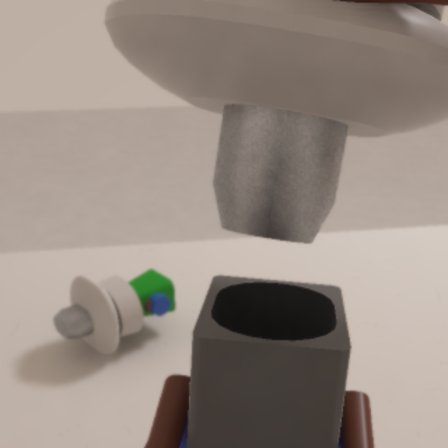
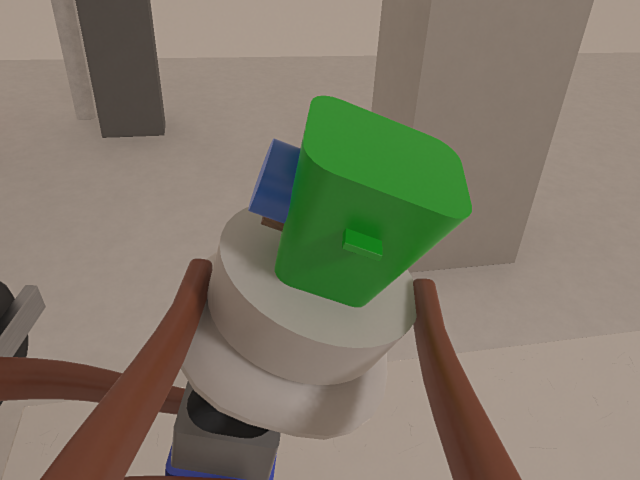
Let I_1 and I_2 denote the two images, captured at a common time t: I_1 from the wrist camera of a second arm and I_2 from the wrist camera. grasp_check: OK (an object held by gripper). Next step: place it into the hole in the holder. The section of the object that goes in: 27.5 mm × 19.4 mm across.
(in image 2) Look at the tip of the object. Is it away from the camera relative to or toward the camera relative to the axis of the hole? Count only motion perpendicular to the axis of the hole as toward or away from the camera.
Away
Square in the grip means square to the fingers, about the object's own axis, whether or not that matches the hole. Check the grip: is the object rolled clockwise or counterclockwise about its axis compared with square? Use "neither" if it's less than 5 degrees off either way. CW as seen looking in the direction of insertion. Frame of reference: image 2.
neither
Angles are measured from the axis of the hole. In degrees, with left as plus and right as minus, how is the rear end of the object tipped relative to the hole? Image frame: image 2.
-10°
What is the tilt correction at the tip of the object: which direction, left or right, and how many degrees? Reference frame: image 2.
Right, 10°
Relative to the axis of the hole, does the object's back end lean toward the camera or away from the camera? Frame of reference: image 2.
Toward
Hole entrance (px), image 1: (274, 308)
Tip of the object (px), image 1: (267, 233)
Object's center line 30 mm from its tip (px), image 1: (298, 42)
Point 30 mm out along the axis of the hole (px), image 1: (292, 116)
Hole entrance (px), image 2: (233, 407)
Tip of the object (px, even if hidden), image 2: (258, 382)
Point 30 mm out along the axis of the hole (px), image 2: (245, 342)
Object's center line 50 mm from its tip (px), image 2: (319, 275)
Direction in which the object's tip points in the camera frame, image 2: [-0.37, 0.68, 0.63]
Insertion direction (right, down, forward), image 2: [-0.21, 0.78, 0.59]
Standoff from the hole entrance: 11 mm
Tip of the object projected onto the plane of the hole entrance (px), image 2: (253, 403)
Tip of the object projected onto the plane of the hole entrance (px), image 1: (262, 295)
